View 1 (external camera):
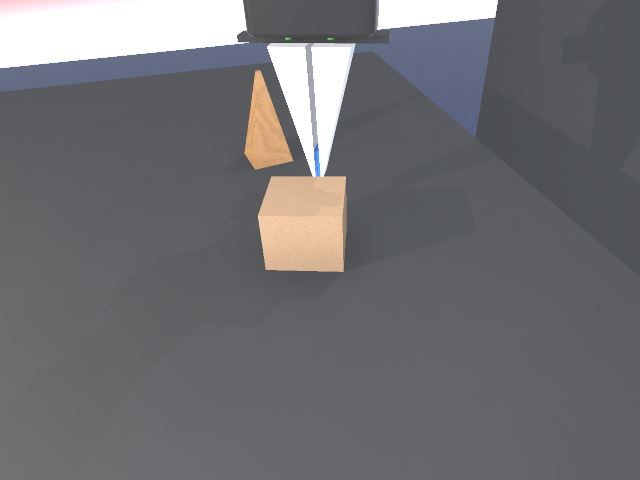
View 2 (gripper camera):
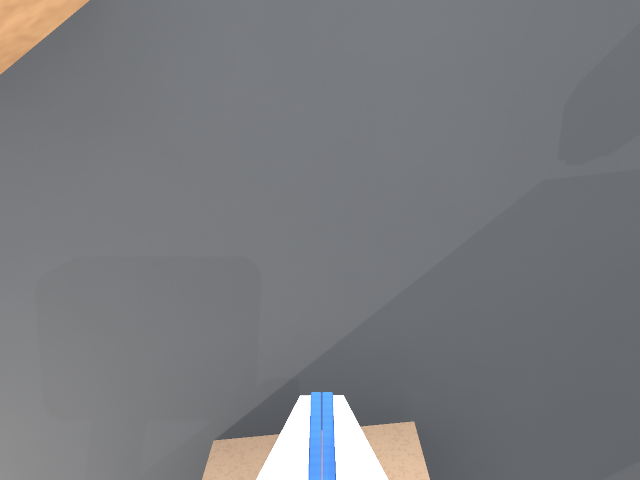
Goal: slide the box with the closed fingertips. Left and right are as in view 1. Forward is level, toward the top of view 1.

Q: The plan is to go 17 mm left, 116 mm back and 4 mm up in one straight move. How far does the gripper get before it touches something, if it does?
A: About 24 mm
